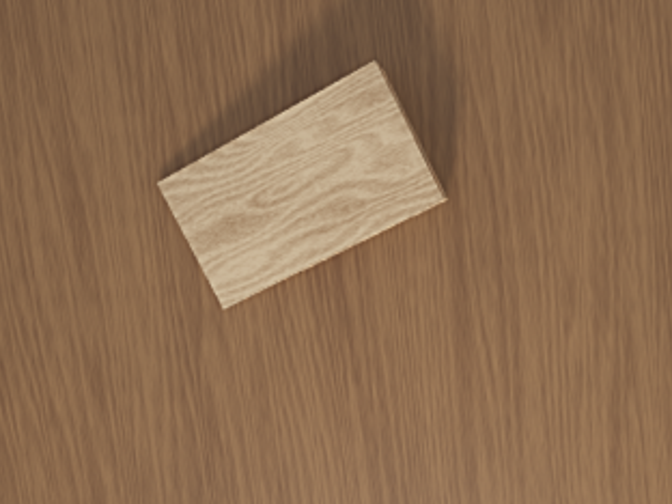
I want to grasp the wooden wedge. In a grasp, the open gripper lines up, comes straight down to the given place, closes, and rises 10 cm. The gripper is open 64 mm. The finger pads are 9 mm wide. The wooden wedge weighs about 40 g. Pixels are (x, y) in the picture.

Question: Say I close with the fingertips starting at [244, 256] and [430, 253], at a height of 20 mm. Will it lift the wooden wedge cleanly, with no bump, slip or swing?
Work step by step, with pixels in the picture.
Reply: Way in: clear.
Between the pads: nothing. They close 3 mm short of it.
Answer: No.
